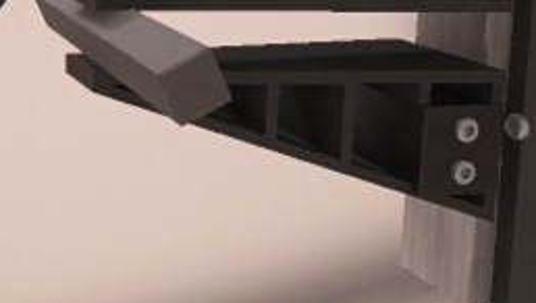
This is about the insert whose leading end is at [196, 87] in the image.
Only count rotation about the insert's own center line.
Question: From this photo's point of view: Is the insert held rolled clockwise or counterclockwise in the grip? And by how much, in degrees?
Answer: Counterclockwise, 27°

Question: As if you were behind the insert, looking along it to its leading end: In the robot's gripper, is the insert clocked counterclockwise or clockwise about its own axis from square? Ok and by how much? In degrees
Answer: Clockwise, 27°

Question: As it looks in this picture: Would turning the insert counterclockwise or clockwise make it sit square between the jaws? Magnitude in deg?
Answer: Clockwise, 27°
